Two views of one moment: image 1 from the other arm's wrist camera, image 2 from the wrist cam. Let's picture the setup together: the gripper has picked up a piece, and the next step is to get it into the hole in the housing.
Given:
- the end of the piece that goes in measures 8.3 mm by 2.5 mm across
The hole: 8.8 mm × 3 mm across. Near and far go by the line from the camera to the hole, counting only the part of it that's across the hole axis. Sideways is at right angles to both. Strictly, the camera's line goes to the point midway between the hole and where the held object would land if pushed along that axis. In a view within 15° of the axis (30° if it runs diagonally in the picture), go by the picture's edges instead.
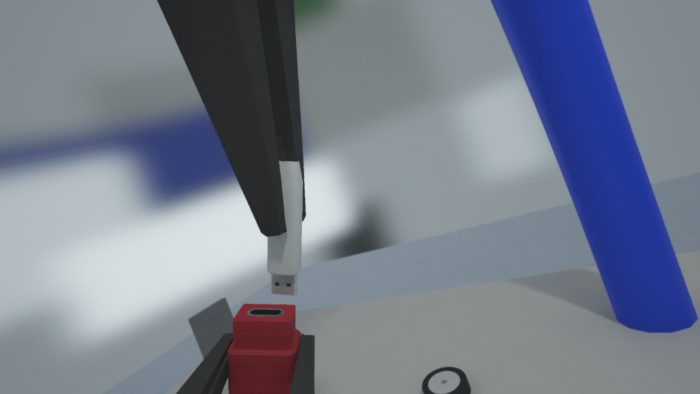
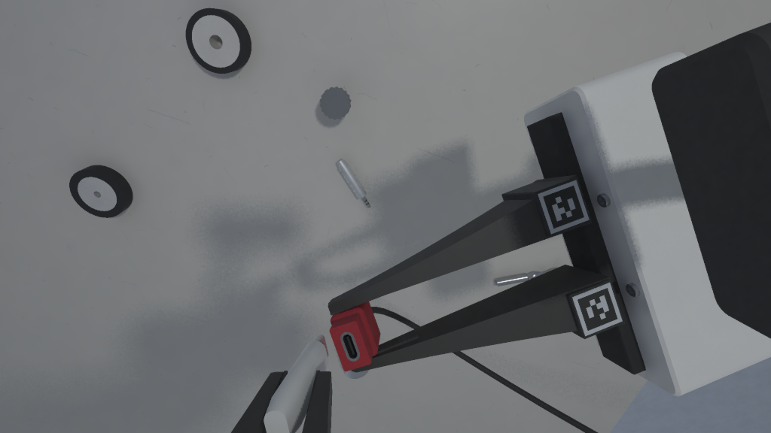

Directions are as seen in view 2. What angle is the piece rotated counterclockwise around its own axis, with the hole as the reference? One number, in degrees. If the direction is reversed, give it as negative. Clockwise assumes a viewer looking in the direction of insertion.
-7.0
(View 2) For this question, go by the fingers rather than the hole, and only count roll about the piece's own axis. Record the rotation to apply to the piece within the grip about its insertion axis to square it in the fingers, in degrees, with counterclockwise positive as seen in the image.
-11.9°
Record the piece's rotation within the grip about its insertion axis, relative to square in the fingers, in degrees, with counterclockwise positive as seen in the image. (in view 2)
+11.9°
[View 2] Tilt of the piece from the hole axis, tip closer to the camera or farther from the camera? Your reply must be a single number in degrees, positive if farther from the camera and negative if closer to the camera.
-0.6
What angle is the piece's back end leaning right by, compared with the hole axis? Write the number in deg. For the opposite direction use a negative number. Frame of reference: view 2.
-1.3
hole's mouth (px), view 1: (265, 312)
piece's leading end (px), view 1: (284, 293)
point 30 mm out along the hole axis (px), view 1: (264, 208)
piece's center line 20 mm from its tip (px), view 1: (284, 229)
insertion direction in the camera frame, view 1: [-0.02, 0.99, 0.12]
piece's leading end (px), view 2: (323, 346)
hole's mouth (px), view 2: (350, 346)
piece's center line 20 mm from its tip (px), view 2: (305, 378)
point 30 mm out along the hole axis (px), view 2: (332, 399)
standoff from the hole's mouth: 2 mm
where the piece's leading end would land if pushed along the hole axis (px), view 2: (324, 343)
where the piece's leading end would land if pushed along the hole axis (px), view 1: (284, 299)
